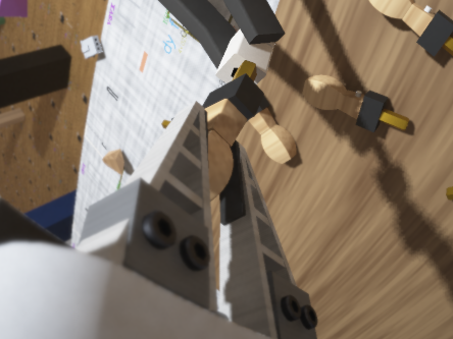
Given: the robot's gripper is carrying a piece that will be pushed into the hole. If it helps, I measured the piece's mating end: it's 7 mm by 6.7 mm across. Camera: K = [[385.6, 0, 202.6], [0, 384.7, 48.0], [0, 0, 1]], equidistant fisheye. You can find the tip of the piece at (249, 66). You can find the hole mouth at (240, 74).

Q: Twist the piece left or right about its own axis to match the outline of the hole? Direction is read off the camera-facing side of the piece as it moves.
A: Left

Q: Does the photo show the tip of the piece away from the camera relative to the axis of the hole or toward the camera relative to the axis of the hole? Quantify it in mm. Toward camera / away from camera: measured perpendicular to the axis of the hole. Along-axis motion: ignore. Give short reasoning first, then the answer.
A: Tip at (249, 66), hole at (240, 74)
Gap along the axis ≈ 0.8 mm
Pushed straight in, it lands at (249, 65)
Its miss has a component of 12.1 px toward the camera
Scale that way ≈ 2.13 px/mm
Offset = 12.1 / 2.13 = 5.7 mm
Answer: Toward, 5.7 mm

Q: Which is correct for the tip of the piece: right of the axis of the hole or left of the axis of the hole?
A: Right

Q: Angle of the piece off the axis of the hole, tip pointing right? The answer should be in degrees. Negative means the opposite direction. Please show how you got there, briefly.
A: Tip at (249, 66)
30 mm back along its center line: (219, 126)
If it were straight, that would be at (227, 128)
The difference has a component of 8.5 px left
At about 3.4 px/mm, that's 8.5 / 3.4 = 2.5 mm
Its tail end leans asin(2.5 / 30) = 5° that way, so its tip points right
Answer: 5
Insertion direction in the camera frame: [0.30, -0.57, 0.76]
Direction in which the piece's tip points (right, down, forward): [0.38, -0.55, 0.75]
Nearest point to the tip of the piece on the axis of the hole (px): (239, 76)
